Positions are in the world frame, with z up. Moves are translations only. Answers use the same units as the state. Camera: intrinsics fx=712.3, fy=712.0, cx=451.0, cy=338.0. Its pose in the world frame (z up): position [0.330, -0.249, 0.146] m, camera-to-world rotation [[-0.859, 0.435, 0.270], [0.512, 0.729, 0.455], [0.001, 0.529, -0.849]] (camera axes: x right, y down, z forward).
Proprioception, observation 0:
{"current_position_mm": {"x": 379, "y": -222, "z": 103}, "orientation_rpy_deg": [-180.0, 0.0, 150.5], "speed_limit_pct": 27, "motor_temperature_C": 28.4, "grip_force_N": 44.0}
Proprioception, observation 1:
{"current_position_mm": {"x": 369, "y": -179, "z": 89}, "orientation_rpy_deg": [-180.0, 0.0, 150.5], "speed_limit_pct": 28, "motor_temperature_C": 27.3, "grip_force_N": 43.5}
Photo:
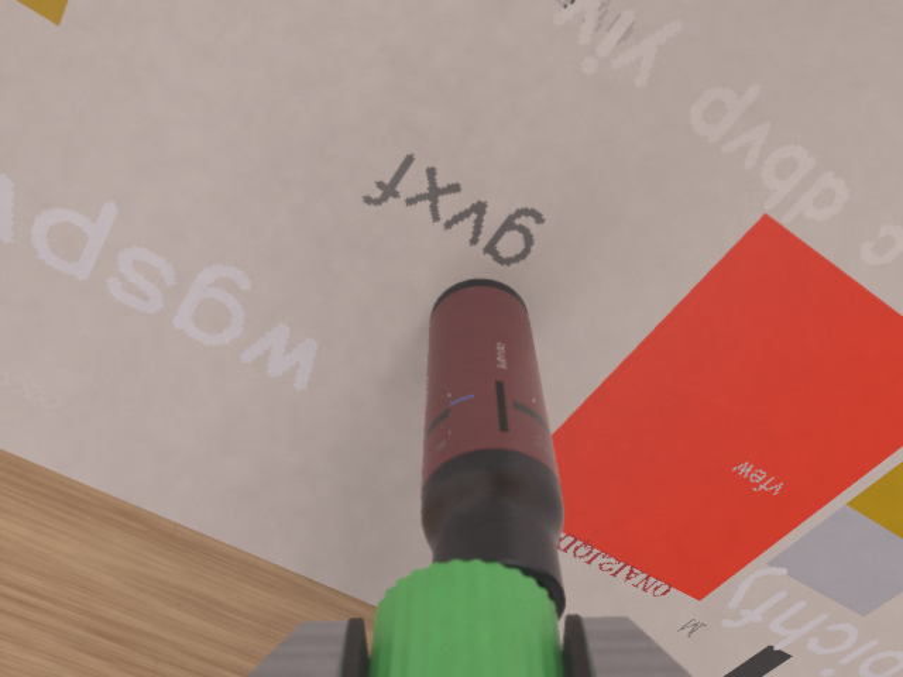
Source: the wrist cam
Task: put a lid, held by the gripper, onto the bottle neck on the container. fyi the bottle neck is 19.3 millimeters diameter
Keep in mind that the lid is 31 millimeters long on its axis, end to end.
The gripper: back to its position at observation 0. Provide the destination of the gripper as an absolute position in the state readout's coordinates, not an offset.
{"x": 379, "y": -222, "z": 103}
